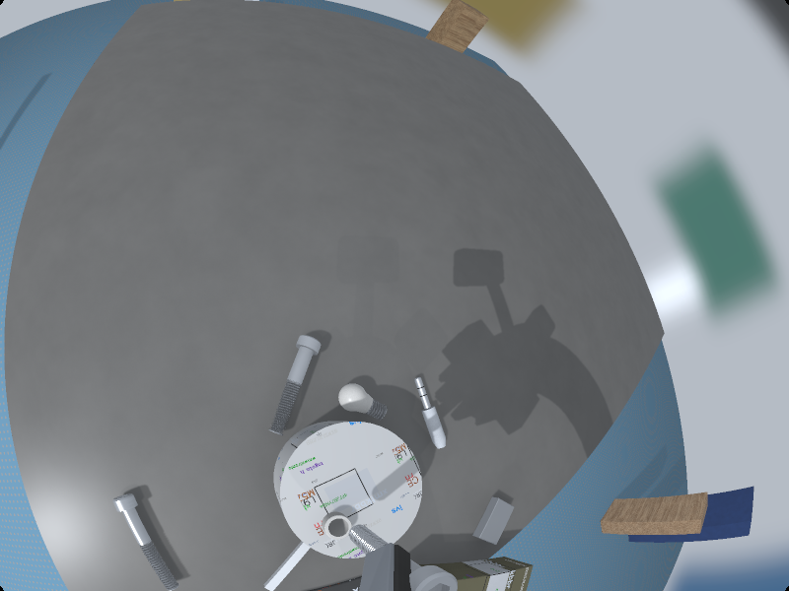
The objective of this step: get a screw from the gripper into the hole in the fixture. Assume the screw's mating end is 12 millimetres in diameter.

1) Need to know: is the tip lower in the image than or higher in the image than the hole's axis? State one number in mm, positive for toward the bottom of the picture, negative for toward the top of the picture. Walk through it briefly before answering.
Tip at (358,533), hole at (338,527)
Gap along the axis ≈ 19.7 mm
Pushed straight in, it lands at (347,523)
Its miss has a component of 3.8 px toward the top of the picture
Scale that way ≈ 1.42 px/mm
Offset = 3.8 / 1.42 = 2.7 mm
=> -2.7

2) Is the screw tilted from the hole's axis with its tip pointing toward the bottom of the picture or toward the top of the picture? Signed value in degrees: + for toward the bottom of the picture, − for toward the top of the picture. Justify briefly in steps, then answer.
Tip at (358,533)
50 mm back along its center line: (400,567)
If it were straight, that would be at (400,567)
The difference has a component of 0.0 px toward the bottom of the picture
At about 1.88 px/mm, that's 0.0 / 1.88 = 0.0 mm
Its rear end leans asin(0.0 / 50) = 0° that way
=> 0

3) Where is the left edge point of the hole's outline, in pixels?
(328,528)

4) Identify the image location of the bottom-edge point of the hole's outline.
(338,536)

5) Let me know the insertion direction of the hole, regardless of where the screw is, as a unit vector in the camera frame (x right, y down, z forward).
[-0.44, 0.37, 0.82]
